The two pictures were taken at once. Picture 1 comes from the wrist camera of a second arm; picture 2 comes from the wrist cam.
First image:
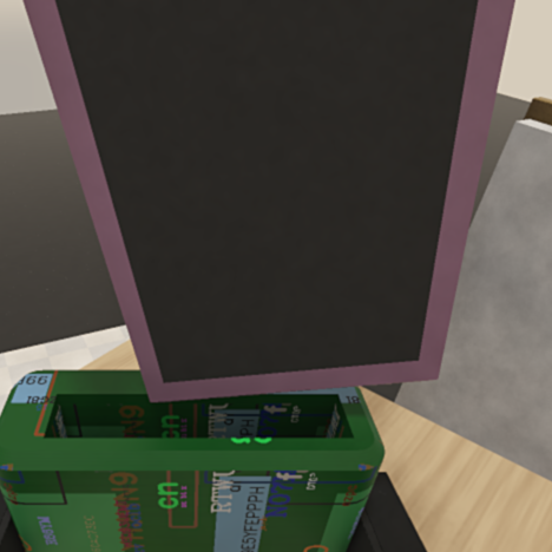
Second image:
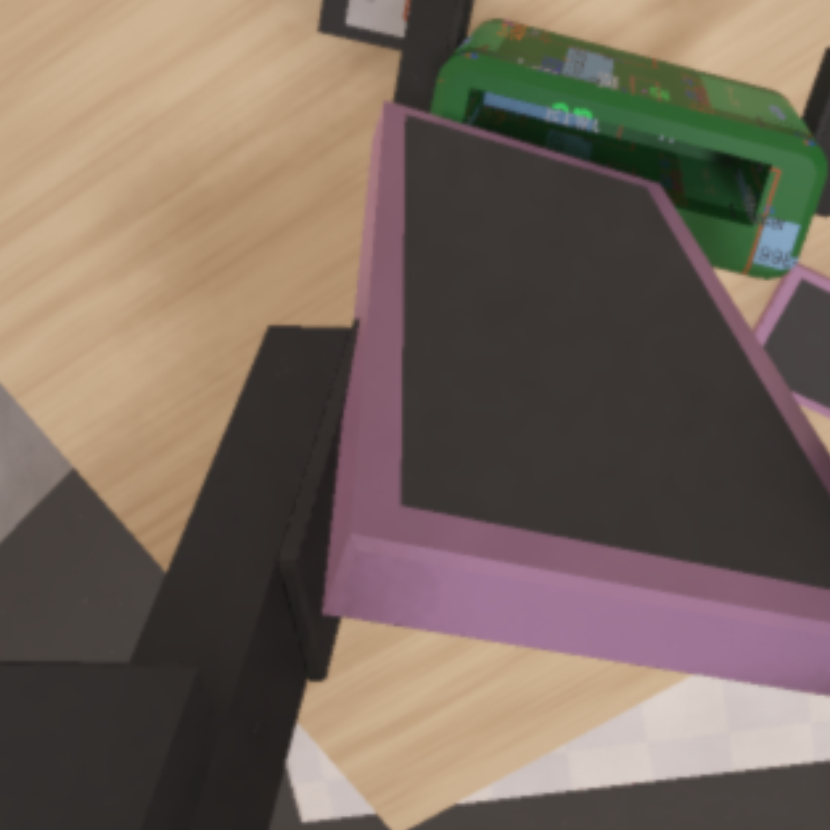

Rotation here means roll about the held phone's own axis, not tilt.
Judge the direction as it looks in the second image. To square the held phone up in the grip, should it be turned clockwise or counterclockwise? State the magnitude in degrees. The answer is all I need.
counterclockwise, 20 deg

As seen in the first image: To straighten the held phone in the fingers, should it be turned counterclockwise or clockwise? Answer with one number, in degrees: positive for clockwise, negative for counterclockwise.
-20

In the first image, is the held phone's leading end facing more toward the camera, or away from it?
away

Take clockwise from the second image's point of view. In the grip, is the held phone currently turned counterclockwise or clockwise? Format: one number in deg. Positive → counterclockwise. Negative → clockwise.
-20
